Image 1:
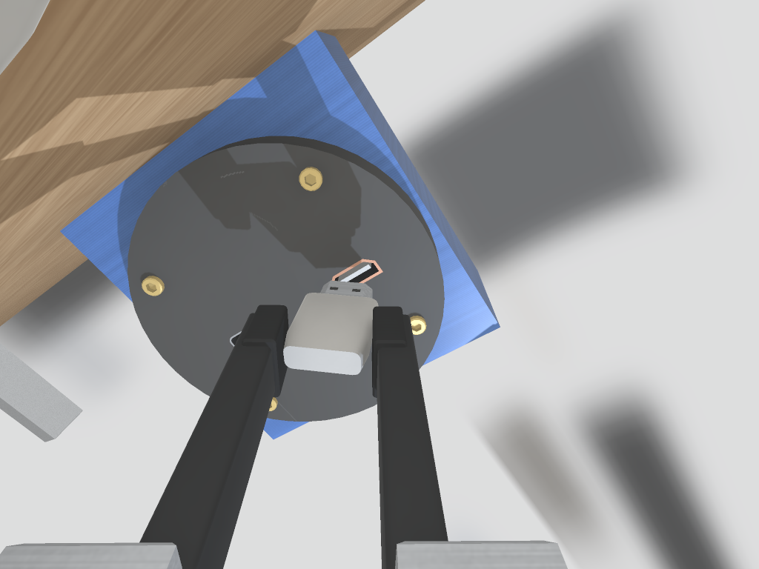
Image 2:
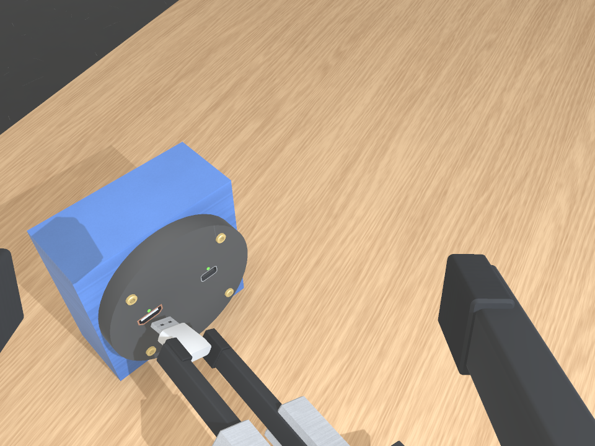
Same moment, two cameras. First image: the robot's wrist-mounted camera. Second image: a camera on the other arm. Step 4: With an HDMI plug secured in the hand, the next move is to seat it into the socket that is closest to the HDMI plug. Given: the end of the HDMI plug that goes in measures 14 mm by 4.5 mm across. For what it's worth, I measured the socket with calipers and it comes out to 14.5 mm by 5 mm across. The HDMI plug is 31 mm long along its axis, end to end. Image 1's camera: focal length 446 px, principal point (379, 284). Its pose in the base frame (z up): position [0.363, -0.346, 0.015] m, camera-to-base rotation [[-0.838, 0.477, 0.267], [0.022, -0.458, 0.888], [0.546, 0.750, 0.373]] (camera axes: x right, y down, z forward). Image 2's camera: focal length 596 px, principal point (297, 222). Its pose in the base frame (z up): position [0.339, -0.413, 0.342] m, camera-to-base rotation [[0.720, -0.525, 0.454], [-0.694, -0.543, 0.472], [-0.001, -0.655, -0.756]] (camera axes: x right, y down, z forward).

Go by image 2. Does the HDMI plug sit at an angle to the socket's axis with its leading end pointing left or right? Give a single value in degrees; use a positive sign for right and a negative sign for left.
-7
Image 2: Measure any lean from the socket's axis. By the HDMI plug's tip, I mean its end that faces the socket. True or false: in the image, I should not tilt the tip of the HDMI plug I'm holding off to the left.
True
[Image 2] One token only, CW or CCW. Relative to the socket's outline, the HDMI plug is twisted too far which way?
CW
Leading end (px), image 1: (348, 288)
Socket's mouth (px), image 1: (353, 276)
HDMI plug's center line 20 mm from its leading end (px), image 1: (332, 330)
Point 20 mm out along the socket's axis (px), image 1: (348, 311)
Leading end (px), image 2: (159, 322)
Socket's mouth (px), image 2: (150, 315)
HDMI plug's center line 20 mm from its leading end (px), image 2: (185, 342)
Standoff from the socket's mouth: 6.9 mm
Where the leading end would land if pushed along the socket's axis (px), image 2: (152, 314)
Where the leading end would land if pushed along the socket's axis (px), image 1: (350, 277)
